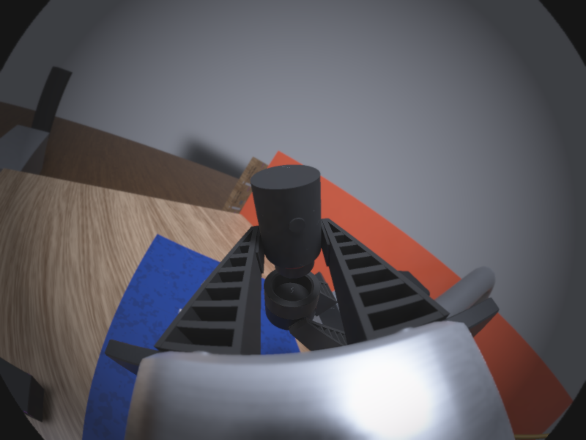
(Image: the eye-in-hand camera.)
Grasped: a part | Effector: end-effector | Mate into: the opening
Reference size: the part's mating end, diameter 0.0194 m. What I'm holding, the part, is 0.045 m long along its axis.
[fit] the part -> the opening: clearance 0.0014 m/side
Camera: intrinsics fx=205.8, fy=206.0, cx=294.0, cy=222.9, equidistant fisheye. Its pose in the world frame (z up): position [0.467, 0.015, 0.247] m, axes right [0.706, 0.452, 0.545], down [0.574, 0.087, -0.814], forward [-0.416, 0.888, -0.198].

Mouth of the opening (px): (292, 284)
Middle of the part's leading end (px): (294, 264)
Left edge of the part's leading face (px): (275, 264)
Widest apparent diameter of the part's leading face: 38 px
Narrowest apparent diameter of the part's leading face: 26 px
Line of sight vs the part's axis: 46°
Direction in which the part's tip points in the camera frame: [0.08, 0.83, 0.55]
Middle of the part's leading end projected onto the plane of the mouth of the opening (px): (292, 287)
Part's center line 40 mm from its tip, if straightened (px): (300, 185)
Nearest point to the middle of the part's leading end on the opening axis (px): (294, 260)
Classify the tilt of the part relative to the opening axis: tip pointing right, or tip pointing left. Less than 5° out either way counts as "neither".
Right
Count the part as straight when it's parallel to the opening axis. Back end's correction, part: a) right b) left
a
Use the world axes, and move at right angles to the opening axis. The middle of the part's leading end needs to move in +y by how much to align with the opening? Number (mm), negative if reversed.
1.8
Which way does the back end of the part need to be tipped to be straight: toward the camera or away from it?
The back end needs to be tipped away from the camera.
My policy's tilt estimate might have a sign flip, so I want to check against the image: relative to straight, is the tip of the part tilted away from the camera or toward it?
The tip is tilted away from the camera.
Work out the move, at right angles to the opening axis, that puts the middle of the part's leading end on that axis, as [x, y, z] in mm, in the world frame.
[-1.8, 1.8, 0.5]
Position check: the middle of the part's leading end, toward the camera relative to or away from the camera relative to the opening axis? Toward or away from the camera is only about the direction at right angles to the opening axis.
Toward
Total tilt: 8°
